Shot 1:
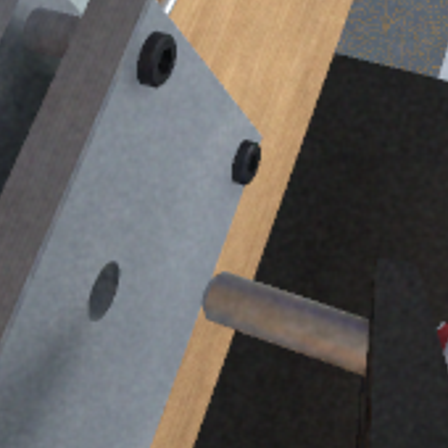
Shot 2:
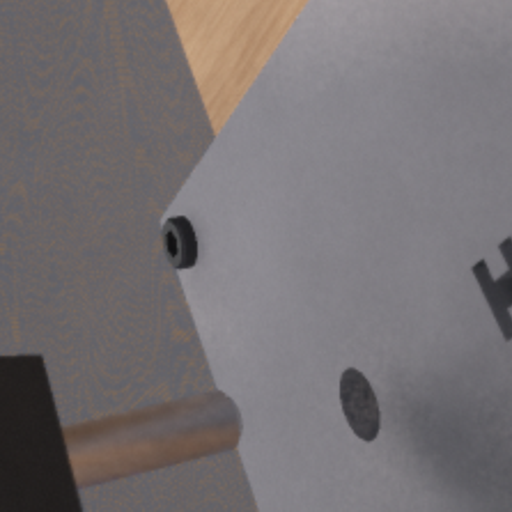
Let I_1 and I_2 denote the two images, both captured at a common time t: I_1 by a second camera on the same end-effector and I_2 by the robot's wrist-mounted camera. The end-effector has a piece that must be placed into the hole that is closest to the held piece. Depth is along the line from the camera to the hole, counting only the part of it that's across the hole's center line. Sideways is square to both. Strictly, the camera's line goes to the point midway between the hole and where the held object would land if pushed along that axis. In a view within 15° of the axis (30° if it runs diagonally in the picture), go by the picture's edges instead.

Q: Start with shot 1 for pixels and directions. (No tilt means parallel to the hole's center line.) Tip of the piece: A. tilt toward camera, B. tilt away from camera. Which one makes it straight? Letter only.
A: A
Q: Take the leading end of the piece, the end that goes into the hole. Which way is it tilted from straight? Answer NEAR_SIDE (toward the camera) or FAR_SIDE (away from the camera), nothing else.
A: FAR_SIDE
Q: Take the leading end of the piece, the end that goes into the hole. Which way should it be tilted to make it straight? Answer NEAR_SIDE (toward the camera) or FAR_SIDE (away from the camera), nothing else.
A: NEAR_SIDE
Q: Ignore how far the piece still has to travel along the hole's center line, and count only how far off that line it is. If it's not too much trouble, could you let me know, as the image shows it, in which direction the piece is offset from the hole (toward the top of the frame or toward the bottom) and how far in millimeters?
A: Toward the top of the frame, 3.1 mm
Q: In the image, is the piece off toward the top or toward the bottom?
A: Top
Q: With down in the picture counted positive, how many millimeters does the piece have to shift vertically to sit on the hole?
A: 3.1 mm
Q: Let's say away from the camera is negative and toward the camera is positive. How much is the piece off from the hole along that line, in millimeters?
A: -2.2 mm
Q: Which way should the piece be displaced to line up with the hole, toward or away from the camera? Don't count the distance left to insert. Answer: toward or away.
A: toward
